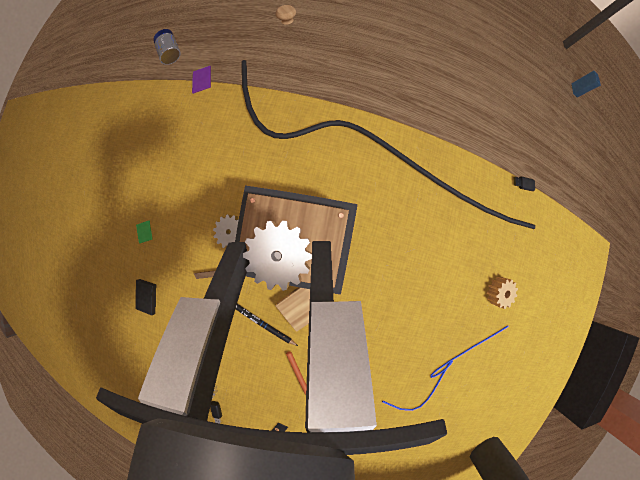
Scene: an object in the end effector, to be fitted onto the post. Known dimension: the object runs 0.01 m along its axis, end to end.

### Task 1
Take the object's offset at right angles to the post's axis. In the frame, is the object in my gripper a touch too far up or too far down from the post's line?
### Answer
up
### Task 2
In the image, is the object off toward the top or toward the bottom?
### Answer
Top
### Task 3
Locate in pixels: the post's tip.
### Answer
(277, 255)
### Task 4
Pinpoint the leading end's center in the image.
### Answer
(279, 254)
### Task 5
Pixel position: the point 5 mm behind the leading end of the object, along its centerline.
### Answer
(278, 255)
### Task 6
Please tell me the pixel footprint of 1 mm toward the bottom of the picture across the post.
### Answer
1.7
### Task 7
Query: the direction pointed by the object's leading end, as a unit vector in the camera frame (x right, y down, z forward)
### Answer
[0.02, -0.03, 1.00]
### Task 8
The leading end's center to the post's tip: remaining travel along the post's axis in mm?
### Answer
Hard to tell when looking along the axis: roughly 0 to 8 mm. A side view would settle it.
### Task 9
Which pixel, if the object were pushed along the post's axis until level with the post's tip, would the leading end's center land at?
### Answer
(279, 254)
